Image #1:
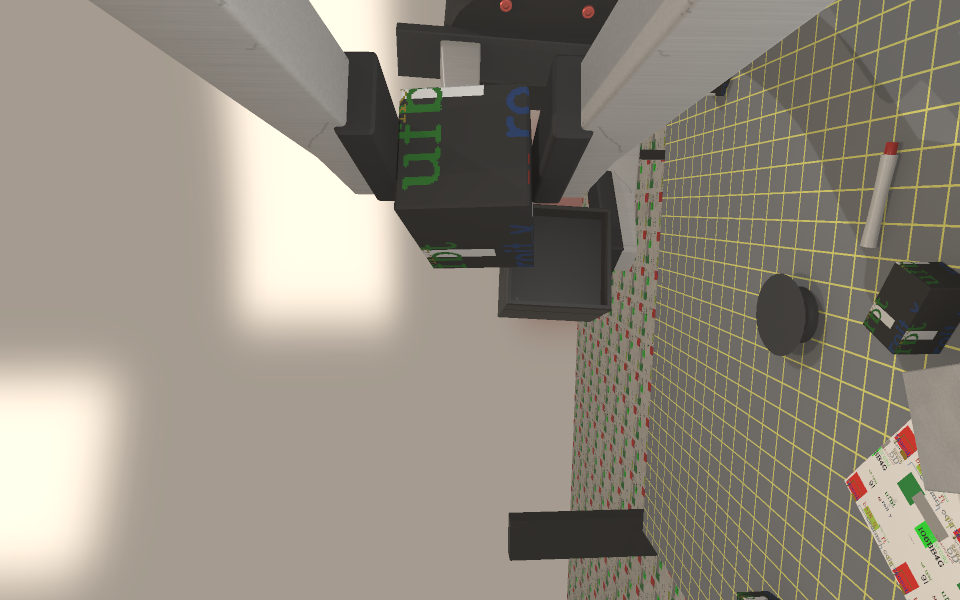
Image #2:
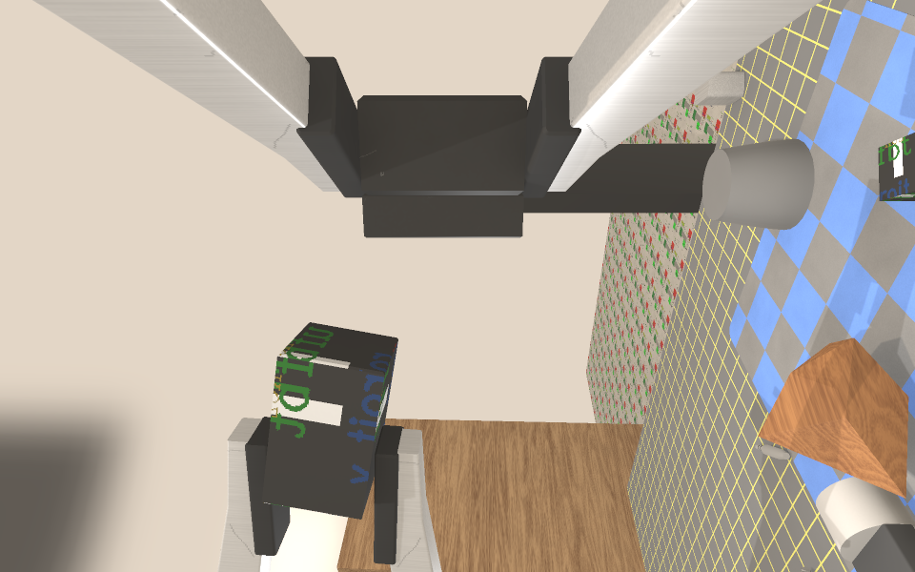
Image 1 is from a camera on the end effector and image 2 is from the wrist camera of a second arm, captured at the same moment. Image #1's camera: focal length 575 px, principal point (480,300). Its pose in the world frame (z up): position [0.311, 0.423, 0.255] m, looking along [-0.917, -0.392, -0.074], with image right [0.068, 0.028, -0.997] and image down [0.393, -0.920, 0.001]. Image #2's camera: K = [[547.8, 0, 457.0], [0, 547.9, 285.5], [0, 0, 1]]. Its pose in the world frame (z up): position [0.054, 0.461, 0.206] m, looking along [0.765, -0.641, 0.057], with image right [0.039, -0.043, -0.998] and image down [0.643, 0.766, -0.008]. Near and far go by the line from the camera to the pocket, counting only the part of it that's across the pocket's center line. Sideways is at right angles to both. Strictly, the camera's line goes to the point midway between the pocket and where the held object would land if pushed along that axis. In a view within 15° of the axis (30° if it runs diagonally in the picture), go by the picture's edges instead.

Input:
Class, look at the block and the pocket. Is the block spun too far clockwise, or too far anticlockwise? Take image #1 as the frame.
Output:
anticlockwise
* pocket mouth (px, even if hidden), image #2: (445,223)
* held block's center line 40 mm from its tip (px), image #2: (324,482)
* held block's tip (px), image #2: (343,345)
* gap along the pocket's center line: 31.2 mm
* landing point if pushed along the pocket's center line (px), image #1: (477,251)
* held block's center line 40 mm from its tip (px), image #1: (462,144)

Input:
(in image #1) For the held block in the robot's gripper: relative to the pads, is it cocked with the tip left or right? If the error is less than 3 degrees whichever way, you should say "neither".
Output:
right

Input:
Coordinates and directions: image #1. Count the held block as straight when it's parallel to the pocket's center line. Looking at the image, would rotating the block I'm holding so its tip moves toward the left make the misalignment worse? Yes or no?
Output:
No

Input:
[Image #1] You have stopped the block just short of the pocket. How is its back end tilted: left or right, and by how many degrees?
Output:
Left, 10°
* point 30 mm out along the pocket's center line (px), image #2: (445,341)
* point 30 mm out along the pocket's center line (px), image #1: (583,226)
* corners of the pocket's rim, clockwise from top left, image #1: (514,206), (607,212), (607,305), (510,300)
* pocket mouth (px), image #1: (560,255)
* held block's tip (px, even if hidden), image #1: (484,220)

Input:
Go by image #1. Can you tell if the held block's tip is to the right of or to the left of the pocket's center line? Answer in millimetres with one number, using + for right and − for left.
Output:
-23.4

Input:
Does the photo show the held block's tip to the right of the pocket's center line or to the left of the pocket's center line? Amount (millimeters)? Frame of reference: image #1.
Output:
left, 23.4 mm
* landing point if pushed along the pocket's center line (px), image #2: (335,223)

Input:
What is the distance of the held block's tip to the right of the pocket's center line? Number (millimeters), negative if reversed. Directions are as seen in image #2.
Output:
-25.7

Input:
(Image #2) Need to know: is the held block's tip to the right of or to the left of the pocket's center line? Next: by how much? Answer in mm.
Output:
left, 25.7 mm

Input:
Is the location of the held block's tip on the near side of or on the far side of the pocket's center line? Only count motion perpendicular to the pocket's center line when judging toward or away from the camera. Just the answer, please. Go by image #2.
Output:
far side

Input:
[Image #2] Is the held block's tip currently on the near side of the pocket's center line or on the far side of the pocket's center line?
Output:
far side
